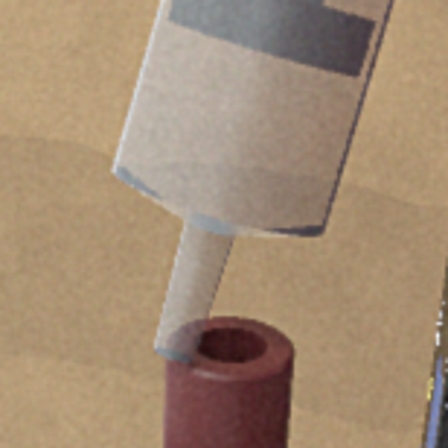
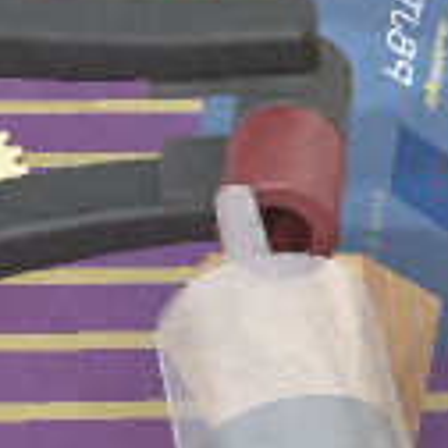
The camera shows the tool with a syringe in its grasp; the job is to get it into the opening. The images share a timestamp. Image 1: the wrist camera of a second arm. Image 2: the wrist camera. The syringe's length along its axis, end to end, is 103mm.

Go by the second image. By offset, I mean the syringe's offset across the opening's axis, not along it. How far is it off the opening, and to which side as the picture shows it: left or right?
5 mm to the left
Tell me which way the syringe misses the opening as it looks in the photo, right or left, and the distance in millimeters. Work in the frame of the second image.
Left, 5 millimeters
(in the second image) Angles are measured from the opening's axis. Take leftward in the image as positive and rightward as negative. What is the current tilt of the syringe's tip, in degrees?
17°
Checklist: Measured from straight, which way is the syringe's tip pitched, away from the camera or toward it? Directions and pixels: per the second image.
The tip is pitched 11° toward the camera.
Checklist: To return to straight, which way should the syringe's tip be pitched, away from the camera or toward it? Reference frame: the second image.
The tip should be pitched 11° away from the camera.
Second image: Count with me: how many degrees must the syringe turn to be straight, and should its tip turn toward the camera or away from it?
11 degrees, away from the camera.
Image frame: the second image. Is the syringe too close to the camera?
Yes.
